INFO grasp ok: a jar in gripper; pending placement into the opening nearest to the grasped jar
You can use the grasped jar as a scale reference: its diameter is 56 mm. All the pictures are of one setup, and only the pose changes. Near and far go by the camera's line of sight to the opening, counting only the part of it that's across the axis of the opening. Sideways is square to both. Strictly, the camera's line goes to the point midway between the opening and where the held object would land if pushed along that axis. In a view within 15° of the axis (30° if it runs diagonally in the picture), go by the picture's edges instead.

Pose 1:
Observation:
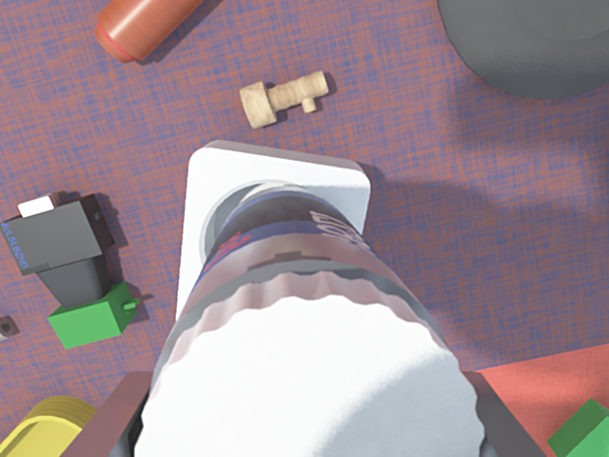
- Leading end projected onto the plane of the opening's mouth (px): [286, 249]

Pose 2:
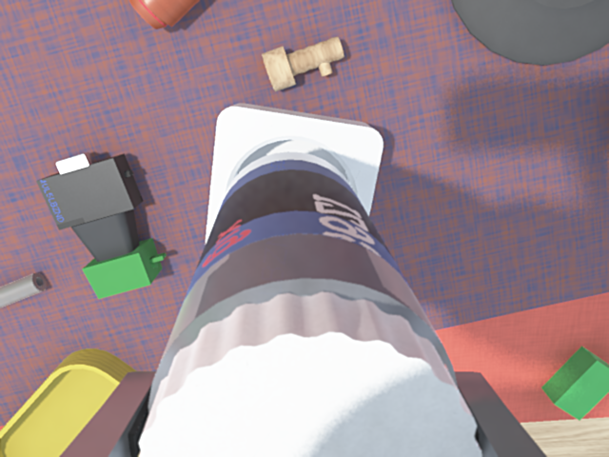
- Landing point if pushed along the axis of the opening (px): [291, 202]

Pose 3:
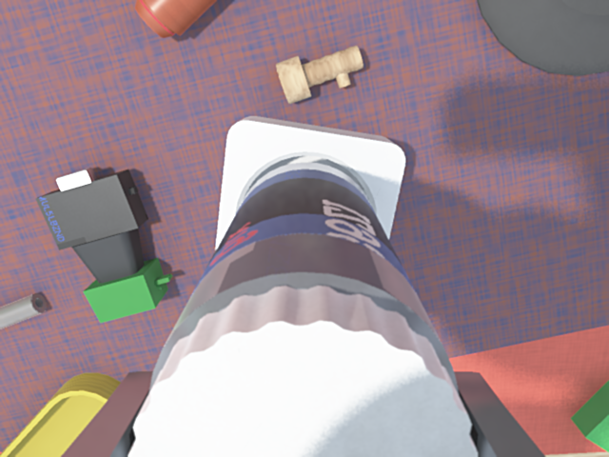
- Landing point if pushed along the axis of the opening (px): [306, 223]

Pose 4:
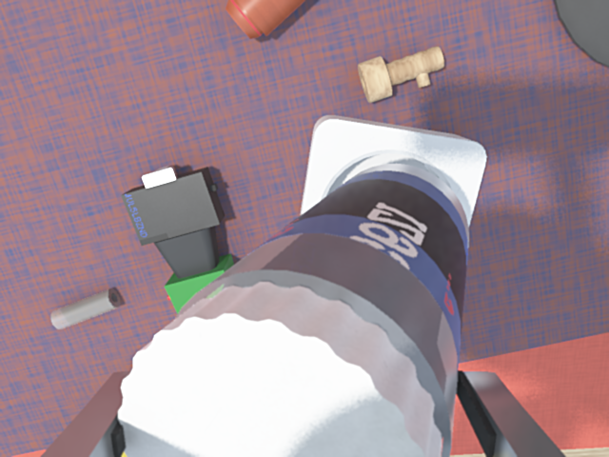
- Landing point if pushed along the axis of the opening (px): [386, 218]

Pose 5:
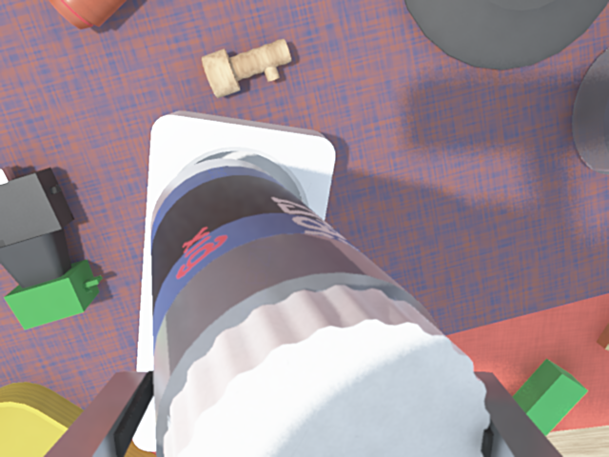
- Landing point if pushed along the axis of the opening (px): [226, 219]
